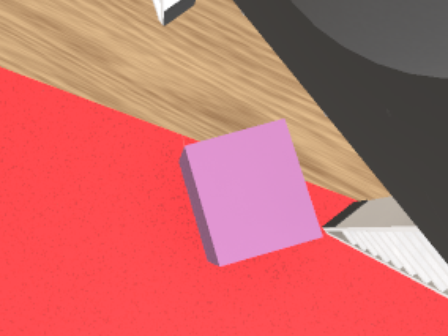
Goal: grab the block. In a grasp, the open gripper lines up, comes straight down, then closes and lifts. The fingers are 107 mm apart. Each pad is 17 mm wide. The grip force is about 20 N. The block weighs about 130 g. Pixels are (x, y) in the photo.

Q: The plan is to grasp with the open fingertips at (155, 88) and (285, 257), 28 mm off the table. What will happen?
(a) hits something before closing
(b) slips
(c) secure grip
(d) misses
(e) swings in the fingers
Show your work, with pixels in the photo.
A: Way in: clear.
The fingers overlap it by 26 mm from their tips.
Width at the pads: 63 mm
Once gripped, the pads press on it about 15° from head-on.
Weight: about 130 g
Center of mass: (243, 195), 3 mm horizontally from the middle of where it's gripped
The pads can hold that.
Answer: c
